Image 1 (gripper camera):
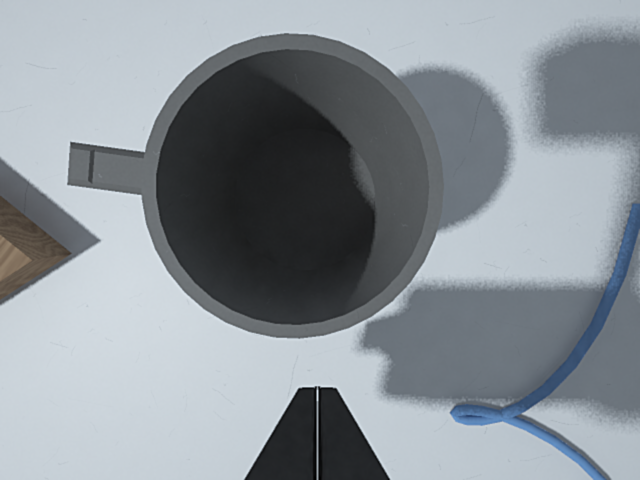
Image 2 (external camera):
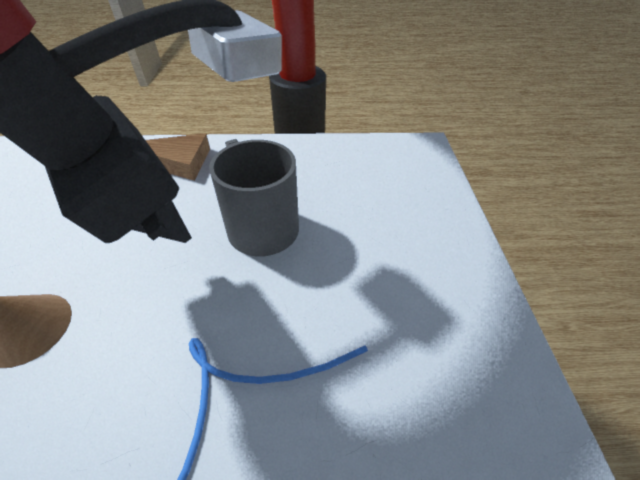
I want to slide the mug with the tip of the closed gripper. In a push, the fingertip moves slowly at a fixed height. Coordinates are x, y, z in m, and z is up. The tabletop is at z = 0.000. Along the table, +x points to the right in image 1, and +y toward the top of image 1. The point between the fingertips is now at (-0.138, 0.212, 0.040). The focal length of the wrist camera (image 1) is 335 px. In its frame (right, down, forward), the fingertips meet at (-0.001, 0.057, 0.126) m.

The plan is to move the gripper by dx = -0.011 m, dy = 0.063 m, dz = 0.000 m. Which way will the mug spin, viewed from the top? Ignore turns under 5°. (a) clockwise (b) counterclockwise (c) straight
c
